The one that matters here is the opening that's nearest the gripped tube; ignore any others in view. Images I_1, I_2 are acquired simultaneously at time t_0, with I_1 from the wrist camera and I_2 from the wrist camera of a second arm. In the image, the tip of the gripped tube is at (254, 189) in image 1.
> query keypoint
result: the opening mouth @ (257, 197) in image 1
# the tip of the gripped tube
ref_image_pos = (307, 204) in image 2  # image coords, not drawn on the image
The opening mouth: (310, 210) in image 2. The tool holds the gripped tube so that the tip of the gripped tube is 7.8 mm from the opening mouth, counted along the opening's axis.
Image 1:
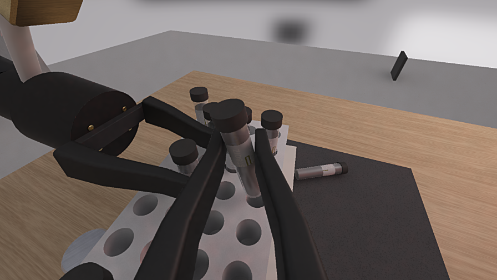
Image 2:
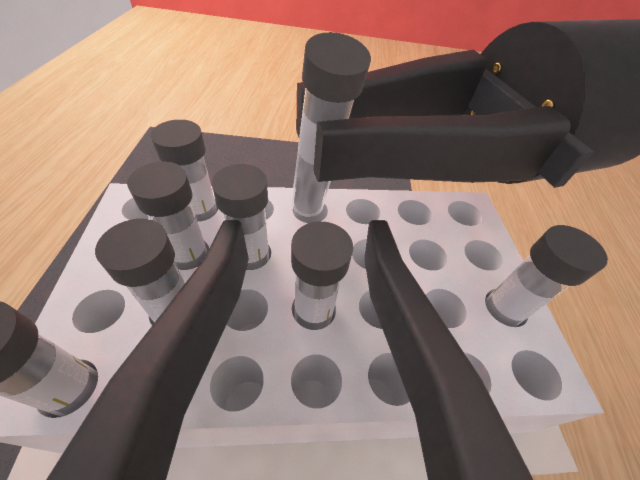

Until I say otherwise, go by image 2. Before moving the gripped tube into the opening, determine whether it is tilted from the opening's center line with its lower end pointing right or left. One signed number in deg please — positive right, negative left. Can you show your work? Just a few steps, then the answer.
Lower end at (307, 204)
50 mm back along its center line: (321, 136)
If it were straight, that would be at (312, 120)
The difference has a component of 9.7 px right
At about 2.41 px/mm, that's 9.7 / 2.41 = 4.0 mm
Its upper end leans asin(4.0 / 50) = 5° that way, so its lower end points left
Answer: -5
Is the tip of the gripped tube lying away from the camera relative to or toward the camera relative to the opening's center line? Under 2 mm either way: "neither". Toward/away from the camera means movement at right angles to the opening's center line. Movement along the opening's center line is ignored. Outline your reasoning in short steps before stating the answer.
Image 2: lower end at (307, 204), opening at (310, 210)
Image 1: lower end at (254, 189), opening at (257, 197)
Let g be the gap along the axis, d the offset away from image 2's camera, and s the offset to the right in image 2
s ≈ -1.9 mm
In image 2 it looks 3.1 mm out along the axis: 0.69 g + 0.72 d + 0.01 s = 3.1
In image 1 it looks -2.6 mm across the axis (right is positive): 0.97 d - 0.24 s = -2.6
Solving: g = 7.8 mm, d = -3.2 mm
Answer: Toward
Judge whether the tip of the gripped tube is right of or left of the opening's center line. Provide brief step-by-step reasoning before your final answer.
Lower end at (307, 204), opening at (310, 210)
Gap along the axis ≈ 7.8 mm
Pushed straight in, it lands at (306, 214)
Its miss has a component of 3.4 px left
Scale that way ≈ 1.77 px/mm
Offset = 3.4 / 1.77 = 1.9 mm
Answer: Left
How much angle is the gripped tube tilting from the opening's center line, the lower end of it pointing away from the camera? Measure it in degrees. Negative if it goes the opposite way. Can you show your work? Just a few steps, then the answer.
If it were straight, the gripped tube would be seen about 45° from end-on
It's seen about 34° from end-on
Its upper end leans 45 - 34 = 11° toward the camera, so its lower end points away from the camera
Answer: +11
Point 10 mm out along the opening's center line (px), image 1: (257, 191)
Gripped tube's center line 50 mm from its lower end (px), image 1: (241, 150)
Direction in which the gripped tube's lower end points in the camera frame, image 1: [0.21, 0.72, 0.66]
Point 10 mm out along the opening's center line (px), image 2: (311, 197)
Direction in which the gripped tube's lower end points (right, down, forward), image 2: [-0.15, 0.45, 0.88]
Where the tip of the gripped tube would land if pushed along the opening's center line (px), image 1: (254, 194)
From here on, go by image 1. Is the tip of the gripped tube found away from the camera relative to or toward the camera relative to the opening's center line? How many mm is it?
Away, 2.6 mm
